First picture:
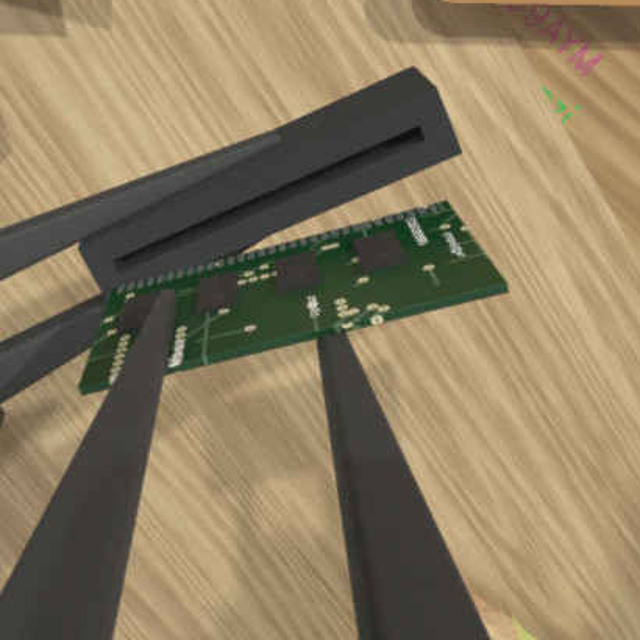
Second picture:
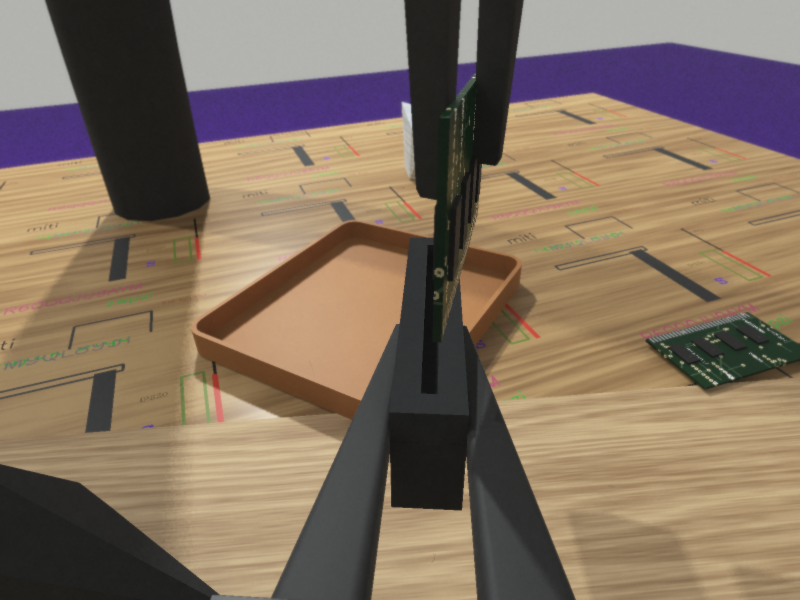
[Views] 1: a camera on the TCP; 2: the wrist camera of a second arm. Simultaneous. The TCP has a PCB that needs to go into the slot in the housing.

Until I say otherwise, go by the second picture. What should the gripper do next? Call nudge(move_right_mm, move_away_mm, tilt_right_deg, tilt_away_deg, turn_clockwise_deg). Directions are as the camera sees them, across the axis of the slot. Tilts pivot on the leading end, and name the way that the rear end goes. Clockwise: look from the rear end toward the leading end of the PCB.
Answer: nudge(-6.2, 0.1, 0, -1, -9)
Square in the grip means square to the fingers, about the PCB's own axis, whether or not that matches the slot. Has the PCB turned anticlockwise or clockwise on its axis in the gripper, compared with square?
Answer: anticlockwise
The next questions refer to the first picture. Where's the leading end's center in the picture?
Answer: (275, 248)
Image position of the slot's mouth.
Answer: (262, 202)
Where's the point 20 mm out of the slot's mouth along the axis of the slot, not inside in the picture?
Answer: (263, 238)
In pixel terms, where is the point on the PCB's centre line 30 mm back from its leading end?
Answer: (282, 318)
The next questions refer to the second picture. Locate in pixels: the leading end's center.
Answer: (460, 264)
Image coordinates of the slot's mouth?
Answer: (431, 302)
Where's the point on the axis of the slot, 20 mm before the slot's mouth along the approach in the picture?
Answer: (433, 223)
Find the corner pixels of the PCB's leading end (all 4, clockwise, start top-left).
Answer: (471, 216), (477, 216), (442, 339), (433, 338)
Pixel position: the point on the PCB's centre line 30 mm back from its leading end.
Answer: (467, 128)
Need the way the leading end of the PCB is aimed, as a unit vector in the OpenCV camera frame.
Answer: [0.01, 0.87, 0.49]
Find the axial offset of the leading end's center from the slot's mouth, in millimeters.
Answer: 10 mm
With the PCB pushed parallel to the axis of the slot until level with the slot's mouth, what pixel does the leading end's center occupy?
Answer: (458, 304)
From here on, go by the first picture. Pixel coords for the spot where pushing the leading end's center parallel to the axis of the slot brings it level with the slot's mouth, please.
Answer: (273, 229)
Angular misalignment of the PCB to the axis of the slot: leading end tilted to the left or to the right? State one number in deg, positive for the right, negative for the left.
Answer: -1
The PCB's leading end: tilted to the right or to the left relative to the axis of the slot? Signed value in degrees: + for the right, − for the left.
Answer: -1
